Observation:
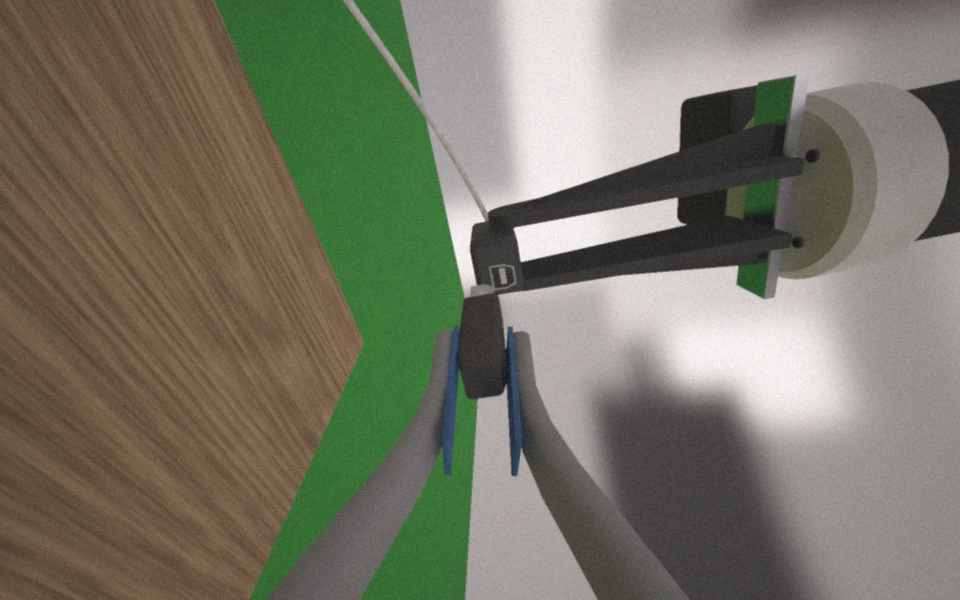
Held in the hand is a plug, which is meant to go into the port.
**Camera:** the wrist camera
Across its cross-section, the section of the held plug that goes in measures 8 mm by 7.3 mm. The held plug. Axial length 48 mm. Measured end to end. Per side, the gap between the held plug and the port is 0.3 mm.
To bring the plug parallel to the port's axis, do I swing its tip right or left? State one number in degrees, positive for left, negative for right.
0.2

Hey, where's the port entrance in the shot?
(503, 276)

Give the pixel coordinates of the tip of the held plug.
(483, 295)

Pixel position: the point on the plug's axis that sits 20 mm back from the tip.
(483, 322)

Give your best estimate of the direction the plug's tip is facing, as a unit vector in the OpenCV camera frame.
[0.01, -0.42, 0.91]

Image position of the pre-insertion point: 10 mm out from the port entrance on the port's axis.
(504, 286)

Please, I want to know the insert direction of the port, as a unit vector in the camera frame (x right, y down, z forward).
[0.01, -0.42, 0.91]

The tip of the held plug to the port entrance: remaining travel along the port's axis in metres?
0.0166 m

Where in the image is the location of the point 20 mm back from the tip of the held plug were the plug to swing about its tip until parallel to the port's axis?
(483, 322)

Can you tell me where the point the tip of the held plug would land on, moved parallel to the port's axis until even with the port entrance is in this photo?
(483, 277)
